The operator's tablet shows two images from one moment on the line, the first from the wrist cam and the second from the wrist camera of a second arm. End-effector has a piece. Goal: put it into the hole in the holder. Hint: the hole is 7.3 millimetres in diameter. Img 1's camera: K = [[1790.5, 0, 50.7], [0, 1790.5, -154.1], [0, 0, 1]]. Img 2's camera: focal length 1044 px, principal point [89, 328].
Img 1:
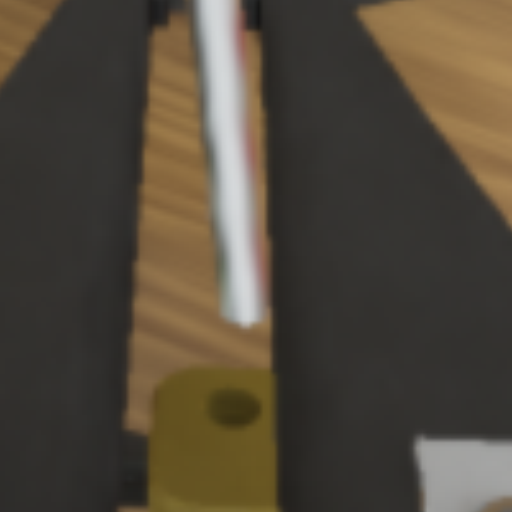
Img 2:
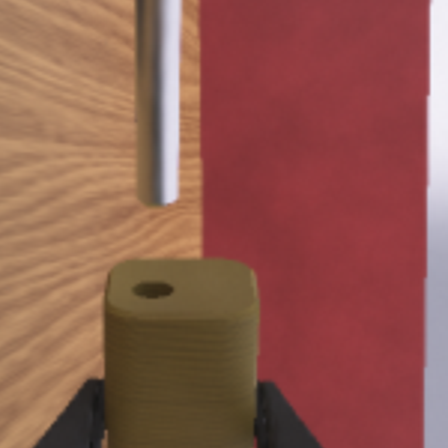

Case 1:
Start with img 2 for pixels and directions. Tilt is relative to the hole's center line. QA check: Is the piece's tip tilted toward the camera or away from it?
The tip is tilted 5.9° away from the camera.
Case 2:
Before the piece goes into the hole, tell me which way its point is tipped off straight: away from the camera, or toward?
Away
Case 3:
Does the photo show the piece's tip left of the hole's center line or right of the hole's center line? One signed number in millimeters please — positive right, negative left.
0.6
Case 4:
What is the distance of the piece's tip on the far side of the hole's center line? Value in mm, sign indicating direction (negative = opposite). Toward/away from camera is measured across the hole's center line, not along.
1.6
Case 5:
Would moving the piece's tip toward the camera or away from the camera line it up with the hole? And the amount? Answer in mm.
Toward, 1.6 mm
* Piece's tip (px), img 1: [247, 311]
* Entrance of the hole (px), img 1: [232, 407]
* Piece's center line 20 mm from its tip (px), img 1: [233, 173]
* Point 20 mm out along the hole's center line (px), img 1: [235, 276]
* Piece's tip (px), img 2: [156, 201]
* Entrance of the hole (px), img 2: [152, 289]
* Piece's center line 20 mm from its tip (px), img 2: [157, 83]
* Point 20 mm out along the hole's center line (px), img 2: [153, 176]
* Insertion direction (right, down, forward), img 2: [0.03, 0.91, 0.42]
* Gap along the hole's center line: 15.2 mm
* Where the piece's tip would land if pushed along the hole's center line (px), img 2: [156, 286]
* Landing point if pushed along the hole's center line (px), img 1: [244, 411]
